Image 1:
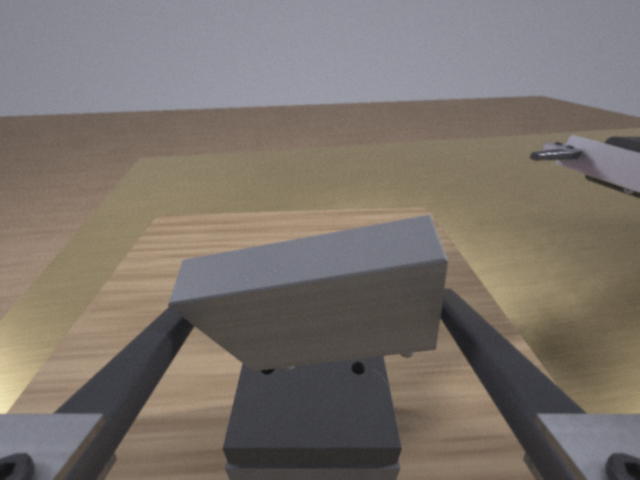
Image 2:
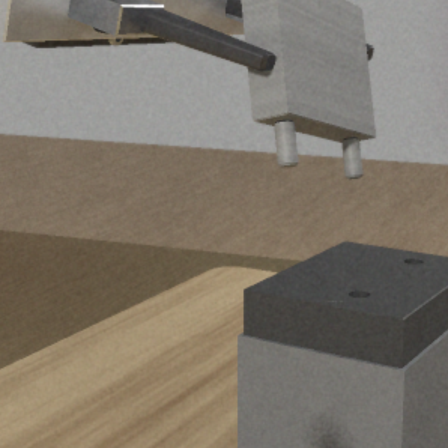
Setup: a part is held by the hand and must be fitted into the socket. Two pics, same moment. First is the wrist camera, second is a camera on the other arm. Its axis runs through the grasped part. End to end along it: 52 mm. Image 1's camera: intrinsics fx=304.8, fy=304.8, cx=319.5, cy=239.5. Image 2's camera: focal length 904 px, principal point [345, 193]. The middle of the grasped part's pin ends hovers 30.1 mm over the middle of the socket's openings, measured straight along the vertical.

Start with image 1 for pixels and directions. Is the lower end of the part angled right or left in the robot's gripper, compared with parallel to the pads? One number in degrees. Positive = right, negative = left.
14

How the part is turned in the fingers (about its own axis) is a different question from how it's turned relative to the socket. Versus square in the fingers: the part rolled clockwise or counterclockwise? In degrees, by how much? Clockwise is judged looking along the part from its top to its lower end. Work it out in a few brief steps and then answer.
Across its lower end, its midline runs from [281, 364] to [414, 348]
Square in the fingers, that would run from [281, 361] to [415, 350]
So it's rolled about 2° counterclockwise
Answer: Counterclockwise, 2 degrees

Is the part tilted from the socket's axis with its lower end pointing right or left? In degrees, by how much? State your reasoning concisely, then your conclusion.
Lower end at [345, 356]
50 mm back along its center line: [300, 265]
If it were straight, that would be at [356, 216]
The difference has a component of 55.1 px left
At about 4.93 px/mm, that's 55.1 / 4.93 = 11.2 mm
Its top leans asin(11.2 / 50) = 13° that way, so its lower end points right
Answer: Right, 13 degrees

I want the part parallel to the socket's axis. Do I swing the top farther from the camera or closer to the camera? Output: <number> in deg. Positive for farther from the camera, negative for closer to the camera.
16

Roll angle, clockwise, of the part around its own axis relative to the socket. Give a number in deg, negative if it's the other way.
0

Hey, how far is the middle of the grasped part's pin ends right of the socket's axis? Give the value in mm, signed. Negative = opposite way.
11.5

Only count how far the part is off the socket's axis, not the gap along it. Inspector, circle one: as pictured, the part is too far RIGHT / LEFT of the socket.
Right

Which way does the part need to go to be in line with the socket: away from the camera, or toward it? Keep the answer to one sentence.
It needs to go away from the camera.
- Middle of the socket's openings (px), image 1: [312, 368]
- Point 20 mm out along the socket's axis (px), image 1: [312, 336]
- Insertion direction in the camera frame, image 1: [0.00, 0.82, 0.57]
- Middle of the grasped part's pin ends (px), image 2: [323, 172]
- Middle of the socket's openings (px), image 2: [388, 276]
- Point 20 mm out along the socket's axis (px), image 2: [390, 208]
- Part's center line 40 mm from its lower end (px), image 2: [309, 31]
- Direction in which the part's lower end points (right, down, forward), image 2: [0.10, 0.99, -0.13]
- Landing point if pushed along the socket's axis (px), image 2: [321, 278]
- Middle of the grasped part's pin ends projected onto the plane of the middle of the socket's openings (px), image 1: [341, 406]

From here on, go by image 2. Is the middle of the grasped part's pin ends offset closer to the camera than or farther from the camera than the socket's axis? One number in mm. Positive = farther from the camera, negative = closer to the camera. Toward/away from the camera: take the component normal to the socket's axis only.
-3.0

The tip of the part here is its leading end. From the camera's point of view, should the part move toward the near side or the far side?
Toward the far side.

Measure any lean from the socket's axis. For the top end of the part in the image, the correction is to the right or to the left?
right

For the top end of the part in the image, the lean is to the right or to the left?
left
